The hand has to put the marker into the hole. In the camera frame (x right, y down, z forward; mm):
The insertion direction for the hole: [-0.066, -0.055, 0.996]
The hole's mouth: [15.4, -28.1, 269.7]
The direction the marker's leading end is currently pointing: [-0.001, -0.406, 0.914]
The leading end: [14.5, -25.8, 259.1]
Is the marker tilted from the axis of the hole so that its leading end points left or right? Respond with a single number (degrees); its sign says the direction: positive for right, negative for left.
3.5

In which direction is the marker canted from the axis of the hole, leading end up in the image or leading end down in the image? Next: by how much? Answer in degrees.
Up, 20.8°

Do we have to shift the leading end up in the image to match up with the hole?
Yes

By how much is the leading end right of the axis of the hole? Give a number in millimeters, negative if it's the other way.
-1.5
